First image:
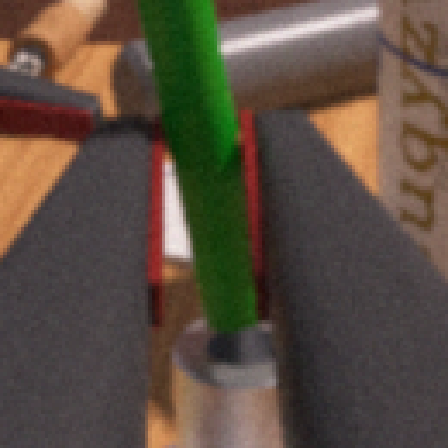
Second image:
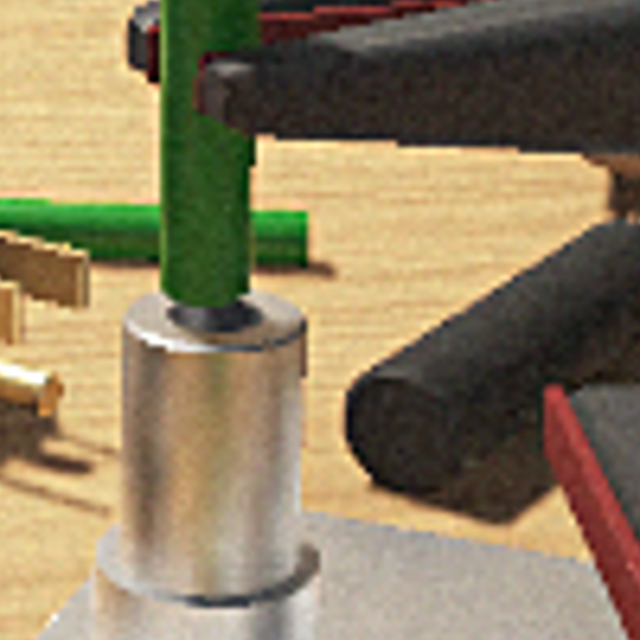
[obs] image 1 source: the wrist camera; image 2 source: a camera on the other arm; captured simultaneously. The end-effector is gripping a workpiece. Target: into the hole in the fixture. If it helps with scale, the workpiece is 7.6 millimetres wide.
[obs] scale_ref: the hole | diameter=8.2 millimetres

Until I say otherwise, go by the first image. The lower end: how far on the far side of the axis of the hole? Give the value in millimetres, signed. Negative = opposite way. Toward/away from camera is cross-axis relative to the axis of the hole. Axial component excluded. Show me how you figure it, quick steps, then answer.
The first image: lower end at (239, 315), hole at (243, 345)
The second image: lower end at (204, 283), hole at (215, 314)
Let g be the gap along the axis, d the offset away from the first image's camera, and s the offset to the right in the first image
s ≈ -0.4 mm
In the first image it looks 3.2 mm out along the axis: 0.85 g + 0.53 d = 3.2
In the second image it looks -1.0 mm across the axis (right is positive): -0.9 d - 0.43 s = -1.0
Solving: g = 3.0 mm, d = 1.3 mm
So: 1.3

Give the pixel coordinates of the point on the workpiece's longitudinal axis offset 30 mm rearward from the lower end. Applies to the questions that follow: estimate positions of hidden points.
(184, 53)

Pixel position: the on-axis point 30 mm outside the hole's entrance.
(236, 88)

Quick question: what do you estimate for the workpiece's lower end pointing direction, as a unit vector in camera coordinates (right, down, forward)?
[0.20, 0.96, 0.22]

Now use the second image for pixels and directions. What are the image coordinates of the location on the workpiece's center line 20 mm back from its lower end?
(208, 64)

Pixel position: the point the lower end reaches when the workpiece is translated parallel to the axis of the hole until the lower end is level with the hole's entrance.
(203, 318)

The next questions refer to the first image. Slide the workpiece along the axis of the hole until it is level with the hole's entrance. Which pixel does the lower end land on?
(240, 339)

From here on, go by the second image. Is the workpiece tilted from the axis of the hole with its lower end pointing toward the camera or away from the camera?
away

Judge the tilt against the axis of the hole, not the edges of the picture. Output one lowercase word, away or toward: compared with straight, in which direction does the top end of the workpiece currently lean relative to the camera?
toward
